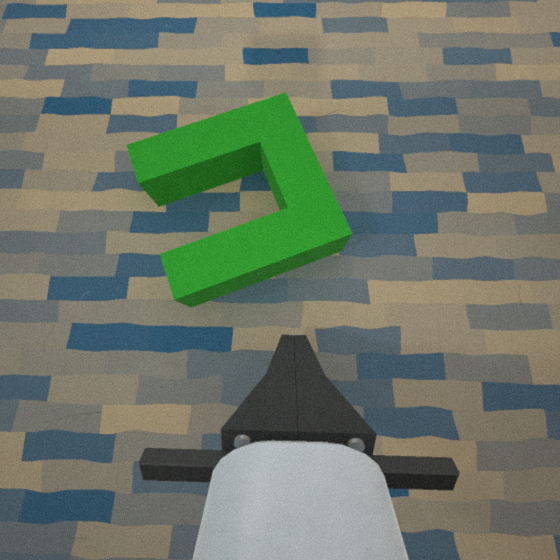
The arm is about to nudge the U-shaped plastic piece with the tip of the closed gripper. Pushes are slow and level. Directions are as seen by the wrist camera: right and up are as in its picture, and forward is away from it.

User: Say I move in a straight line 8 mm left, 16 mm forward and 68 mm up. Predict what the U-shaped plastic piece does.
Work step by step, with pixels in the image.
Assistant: The push goes from (293, 342) to (279, 221).
In the image, it goes mostly up.
The center of mass is at (248, 196).
The push's line passes right of the center of mass.
Pushing up, right of the center of mass, turns it counterclockwise.
Answer: It slides, and turns counterclockwise by about 10° (seen from above).
